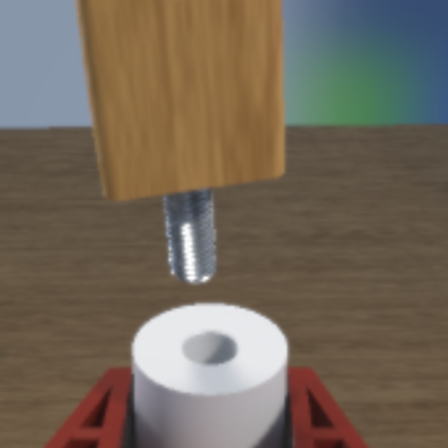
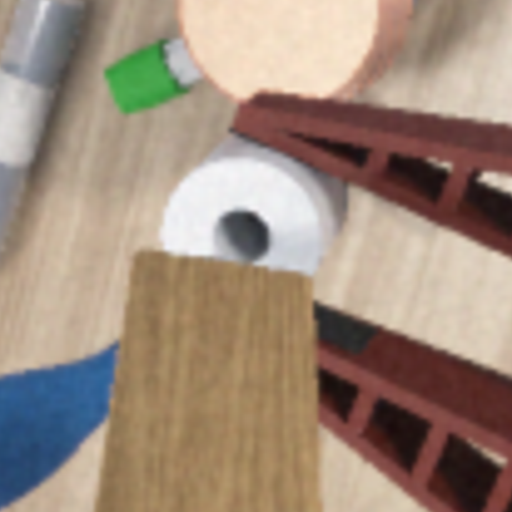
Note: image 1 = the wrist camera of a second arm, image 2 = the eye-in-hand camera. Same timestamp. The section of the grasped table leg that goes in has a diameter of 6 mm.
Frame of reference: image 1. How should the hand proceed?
Swing the grasped table leg's tail end 3 degrees to the right and 12 degrees away from the viewer, pivoting on its tip. Move the grasped table leg 2.1 mm to the right. Then guide it straight in.
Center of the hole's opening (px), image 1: (210, 346)
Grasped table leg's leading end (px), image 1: (193, 268)
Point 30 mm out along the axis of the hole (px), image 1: (210, 143)
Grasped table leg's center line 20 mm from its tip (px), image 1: (183, 145)
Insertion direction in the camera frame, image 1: [-0.01, 0.89, 0.46]
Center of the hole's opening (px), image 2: (241, 238)
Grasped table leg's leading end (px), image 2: (214, 275)
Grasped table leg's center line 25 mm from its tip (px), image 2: (210, 355)
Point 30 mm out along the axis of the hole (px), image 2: (192, 298)
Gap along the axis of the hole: 12.0 mm
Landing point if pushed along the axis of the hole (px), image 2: (233, 252)
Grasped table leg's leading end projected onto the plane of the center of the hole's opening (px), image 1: (194, 345)
